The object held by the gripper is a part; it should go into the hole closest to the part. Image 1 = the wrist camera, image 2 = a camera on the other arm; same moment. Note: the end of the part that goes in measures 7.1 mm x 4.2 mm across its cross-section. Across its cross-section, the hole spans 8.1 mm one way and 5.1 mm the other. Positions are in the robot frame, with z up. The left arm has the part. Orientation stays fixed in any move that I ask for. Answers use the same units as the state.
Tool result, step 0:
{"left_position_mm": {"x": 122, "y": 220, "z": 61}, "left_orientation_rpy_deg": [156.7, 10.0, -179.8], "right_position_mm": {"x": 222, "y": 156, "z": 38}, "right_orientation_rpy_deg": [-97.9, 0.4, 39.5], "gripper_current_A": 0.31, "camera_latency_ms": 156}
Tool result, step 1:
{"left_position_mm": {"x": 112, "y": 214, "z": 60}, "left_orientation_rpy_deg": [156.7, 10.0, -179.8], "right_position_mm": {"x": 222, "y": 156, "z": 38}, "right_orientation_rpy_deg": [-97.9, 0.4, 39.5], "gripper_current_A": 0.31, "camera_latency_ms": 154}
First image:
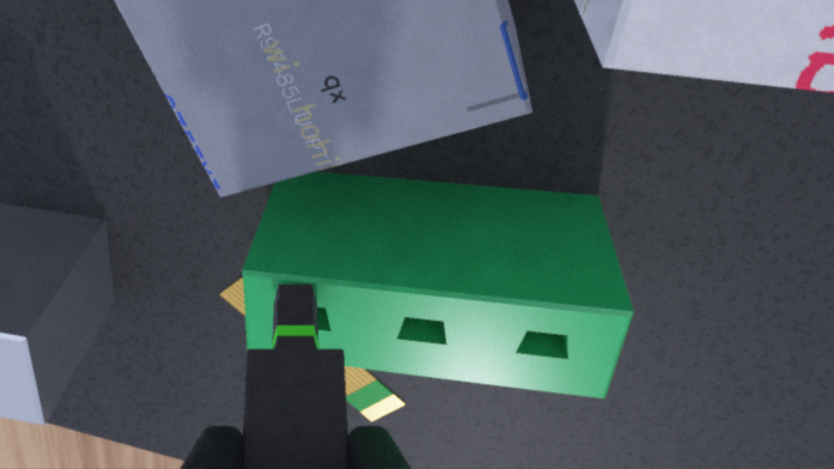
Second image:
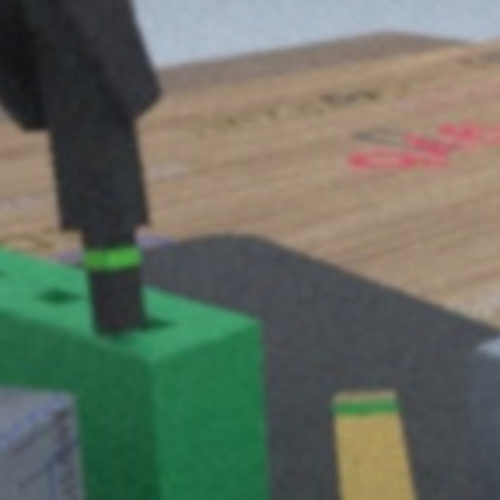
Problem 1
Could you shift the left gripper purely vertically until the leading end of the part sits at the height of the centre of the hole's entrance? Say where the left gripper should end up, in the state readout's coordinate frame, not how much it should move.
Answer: {"x": 112, "y": 214, "z": 59}
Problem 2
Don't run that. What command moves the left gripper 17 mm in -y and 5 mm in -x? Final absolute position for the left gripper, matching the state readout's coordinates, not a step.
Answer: {"x": 107, "y": 197, "z": 60}
